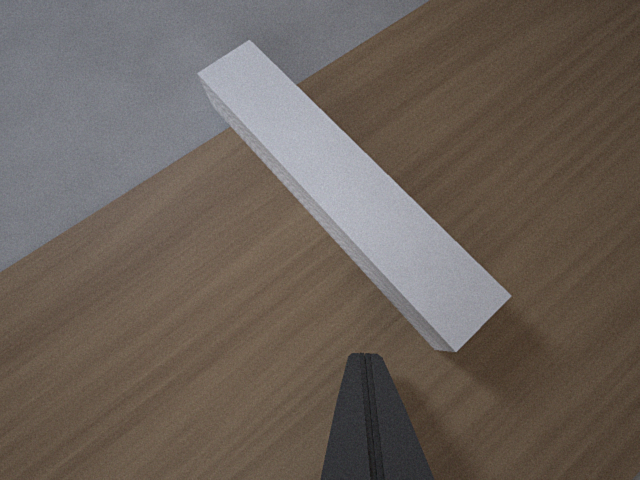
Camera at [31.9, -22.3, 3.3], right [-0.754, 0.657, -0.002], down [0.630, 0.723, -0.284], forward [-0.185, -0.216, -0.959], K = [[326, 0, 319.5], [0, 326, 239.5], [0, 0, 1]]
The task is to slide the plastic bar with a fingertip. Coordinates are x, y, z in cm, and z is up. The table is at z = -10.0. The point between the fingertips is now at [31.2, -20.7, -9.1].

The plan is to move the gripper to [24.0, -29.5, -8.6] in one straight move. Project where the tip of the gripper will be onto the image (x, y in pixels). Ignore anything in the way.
[347, 85]

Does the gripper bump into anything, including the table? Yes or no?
Yes
